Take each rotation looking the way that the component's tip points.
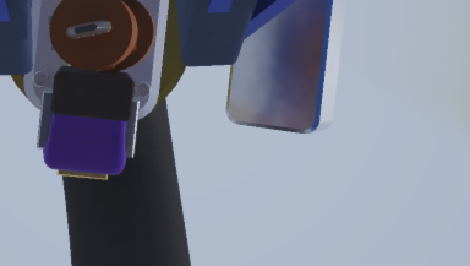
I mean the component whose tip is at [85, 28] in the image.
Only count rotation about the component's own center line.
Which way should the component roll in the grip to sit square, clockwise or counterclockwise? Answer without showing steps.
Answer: counterclockwise
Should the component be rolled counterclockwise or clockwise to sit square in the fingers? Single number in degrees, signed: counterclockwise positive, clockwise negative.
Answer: 17.7
